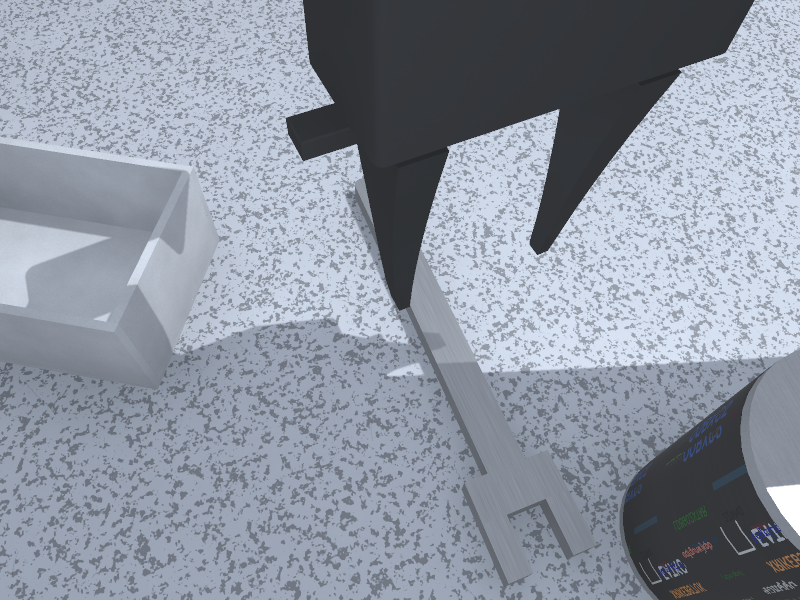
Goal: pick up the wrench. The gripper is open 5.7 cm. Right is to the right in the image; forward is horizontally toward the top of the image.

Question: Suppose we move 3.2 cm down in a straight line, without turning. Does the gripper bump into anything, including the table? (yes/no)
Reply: no
